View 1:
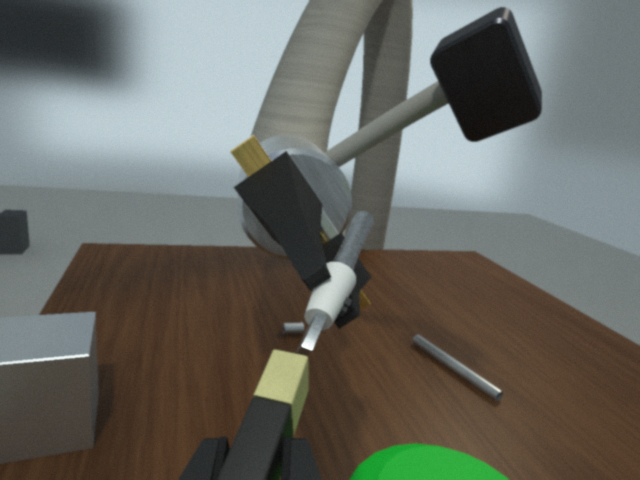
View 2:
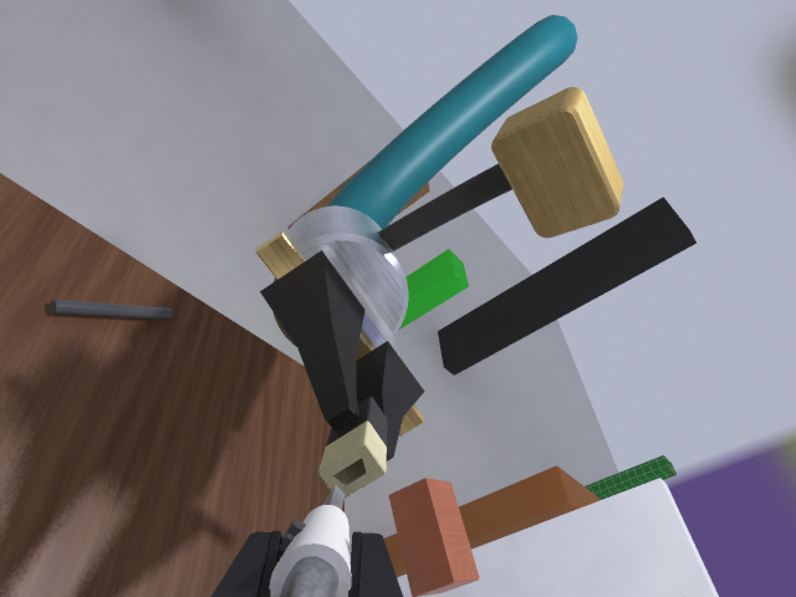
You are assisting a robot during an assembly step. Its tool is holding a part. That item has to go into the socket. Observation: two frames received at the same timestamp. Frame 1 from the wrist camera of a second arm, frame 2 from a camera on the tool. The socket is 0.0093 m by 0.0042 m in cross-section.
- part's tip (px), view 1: (302, 352)
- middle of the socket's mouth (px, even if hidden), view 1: (291, 369)
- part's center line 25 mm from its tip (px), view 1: (327, 298)
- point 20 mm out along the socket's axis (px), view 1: (309, 321)
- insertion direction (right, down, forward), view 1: [-0.25, 0.56, -0.79]
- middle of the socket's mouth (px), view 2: (351, 473)
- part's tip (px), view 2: (333, 500)
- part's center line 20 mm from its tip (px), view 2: (322, 540)
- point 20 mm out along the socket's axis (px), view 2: (345, 514)
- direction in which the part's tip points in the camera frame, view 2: [0.00, -0.05, 1.00]
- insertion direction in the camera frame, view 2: [0.00, -0.15, 0.99]
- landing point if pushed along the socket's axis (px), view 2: (337, 480)
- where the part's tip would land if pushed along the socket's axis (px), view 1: (293, 379)
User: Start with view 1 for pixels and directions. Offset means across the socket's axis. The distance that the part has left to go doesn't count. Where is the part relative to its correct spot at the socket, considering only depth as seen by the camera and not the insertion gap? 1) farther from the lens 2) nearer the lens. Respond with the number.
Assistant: 1
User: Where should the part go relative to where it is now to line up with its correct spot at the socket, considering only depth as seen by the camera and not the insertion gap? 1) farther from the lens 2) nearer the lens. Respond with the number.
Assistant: 2
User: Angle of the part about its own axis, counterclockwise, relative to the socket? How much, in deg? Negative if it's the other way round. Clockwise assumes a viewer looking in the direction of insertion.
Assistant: 25
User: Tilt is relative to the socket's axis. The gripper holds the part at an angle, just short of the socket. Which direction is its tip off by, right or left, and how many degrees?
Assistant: Left, 4 degrees
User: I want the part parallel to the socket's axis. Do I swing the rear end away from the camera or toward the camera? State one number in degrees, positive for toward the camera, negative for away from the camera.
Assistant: -5
